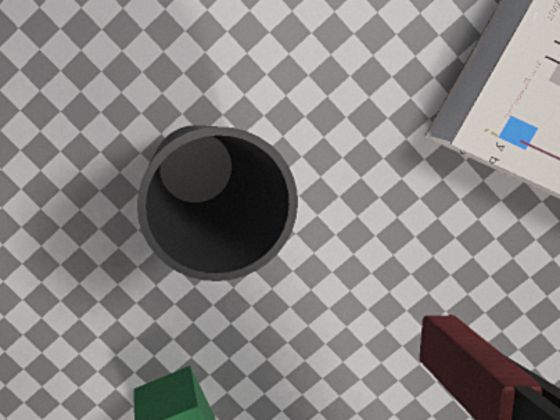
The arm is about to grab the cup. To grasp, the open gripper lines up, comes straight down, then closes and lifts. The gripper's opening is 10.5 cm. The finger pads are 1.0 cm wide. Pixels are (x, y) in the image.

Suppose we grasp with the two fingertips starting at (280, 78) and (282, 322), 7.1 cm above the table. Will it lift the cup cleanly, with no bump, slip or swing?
No
